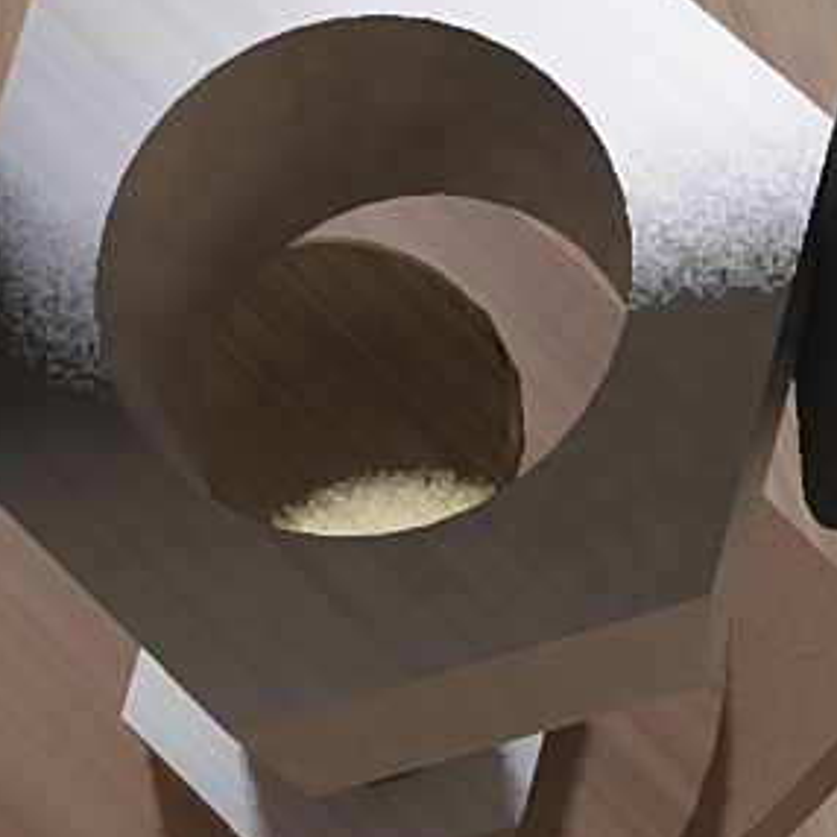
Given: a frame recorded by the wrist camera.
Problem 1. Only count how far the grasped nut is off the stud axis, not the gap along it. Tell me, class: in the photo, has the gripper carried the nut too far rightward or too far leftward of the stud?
It has carried it too far rightward.
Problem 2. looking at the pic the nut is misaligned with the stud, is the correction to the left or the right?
to the left
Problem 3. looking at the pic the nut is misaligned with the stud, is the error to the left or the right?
to the right
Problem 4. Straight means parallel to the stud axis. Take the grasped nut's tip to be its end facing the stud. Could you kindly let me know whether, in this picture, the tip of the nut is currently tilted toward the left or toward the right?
The tip is tilted toward the right.
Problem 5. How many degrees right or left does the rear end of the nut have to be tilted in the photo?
9° right.
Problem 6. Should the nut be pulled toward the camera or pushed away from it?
pushed
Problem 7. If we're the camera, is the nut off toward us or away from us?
toward us
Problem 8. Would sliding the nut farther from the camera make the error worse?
No
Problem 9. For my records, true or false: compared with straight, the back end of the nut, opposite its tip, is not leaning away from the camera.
False
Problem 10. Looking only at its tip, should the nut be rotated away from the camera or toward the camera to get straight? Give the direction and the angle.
Away from the camera, 2°
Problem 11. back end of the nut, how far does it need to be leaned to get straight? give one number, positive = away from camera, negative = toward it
-2°
